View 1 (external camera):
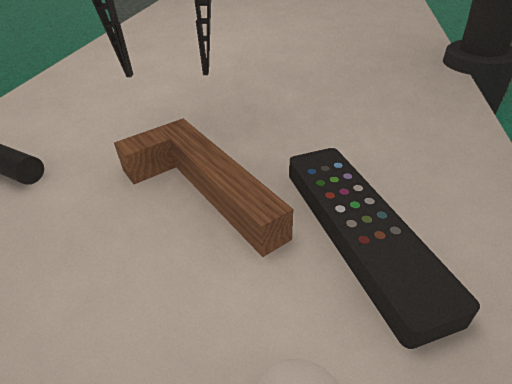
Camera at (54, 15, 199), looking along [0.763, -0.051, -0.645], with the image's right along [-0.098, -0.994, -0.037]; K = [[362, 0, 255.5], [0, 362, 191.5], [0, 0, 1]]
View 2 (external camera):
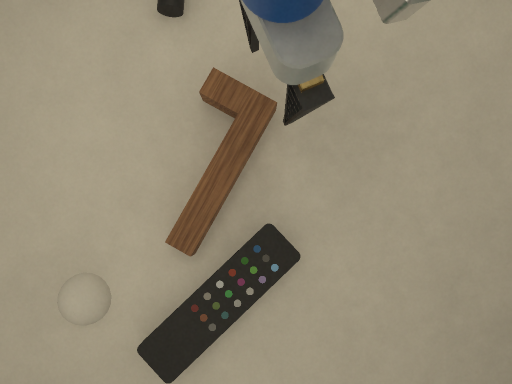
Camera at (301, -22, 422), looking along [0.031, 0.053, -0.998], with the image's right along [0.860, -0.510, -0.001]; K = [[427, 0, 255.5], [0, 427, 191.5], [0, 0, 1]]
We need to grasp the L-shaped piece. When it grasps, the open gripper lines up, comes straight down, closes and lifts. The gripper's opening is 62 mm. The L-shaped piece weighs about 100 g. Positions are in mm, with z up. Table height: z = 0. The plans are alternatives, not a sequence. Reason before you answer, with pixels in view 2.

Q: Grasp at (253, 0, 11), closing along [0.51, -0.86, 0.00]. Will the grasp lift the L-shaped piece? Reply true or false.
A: Open fingertips: (173, 207) and (230, 239)
Their height above the table: 11 mm
Way in: clear.
The fingers overlap it by 20 mm from their tips.
Width at the pads: 26 mm
Once gripped, the pads press on it head-on.
Weight: about 100 g
Center of mass: (223, 157), 66 mm horizontally from the middle of where it's gripped
The pads can hold that.
Answer: true

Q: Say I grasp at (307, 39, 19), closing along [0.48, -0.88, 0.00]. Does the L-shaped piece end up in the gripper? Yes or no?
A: Open fingertips: (201, 142) and (257, 175)
Their height above the table: 19 mm
Way in: clear.
The fingers overlap it by 12 mm from their tips.
Width at the pads: 26 mm
Once gripped, the pads press on it head-on.
Weight: about 100 g
Center of mass: (223, 157), 7 mm horizontally from the middle of where it's gripped
The pads can hold that.
Answer: Yes

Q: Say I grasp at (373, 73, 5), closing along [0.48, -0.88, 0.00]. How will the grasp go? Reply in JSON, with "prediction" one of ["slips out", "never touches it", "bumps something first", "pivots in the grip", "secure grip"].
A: Open fingertips: (243, 83) and (297, 114)
Their height above the table: 5 mm
Way in: clear.
Between the pads: nothing. They close 3 mm to the side of it.
Answer: {"prediction": "never touches it"}
